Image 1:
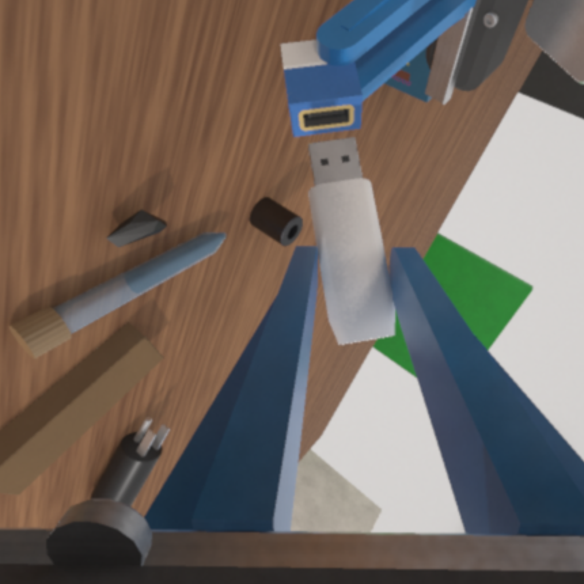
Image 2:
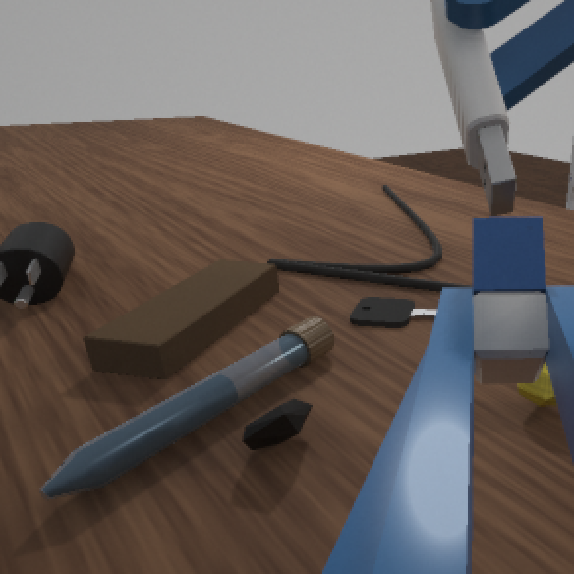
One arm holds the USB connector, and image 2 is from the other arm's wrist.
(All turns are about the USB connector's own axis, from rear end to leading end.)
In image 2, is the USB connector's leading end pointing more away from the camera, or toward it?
toward
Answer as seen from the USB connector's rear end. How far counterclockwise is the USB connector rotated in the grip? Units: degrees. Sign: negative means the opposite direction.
-1
